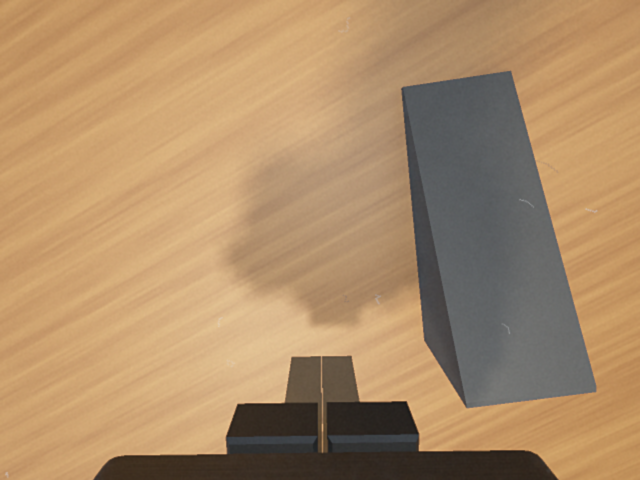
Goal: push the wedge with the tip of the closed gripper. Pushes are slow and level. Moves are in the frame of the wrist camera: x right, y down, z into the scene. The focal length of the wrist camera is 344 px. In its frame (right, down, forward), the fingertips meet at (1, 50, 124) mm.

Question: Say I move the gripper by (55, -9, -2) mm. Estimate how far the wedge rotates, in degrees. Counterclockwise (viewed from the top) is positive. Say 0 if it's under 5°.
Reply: 17
